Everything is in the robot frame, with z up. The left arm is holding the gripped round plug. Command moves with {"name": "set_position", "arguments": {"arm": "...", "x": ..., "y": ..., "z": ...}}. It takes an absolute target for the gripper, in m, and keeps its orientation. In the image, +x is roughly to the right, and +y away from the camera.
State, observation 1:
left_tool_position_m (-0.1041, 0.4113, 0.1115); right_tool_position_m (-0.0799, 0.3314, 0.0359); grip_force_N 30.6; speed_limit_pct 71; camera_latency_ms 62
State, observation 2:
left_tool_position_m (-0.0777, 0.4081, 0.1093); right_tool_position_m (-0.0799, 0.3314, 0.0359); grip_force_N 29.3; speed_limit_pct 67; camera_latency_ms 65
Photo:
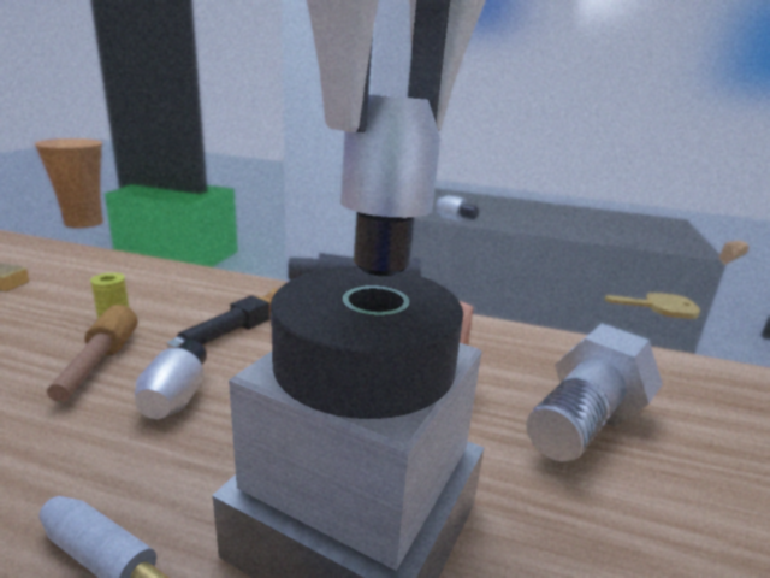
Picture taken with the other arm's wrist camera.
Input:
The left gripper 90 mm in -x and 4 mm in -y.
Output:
{"name": "set_position", "arguments": {"arm": "left", "x": -0.1677, "y": 0.4041, "z": 0.1093}}

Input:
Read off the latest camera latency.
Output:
65 ms

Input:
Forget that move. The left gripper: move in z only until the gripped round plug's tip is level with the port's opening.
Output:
{"name": "set_position", "arguments": {"arm": "left", "x": -0.0777, "y": 0.4081, "z": 0.1006}}
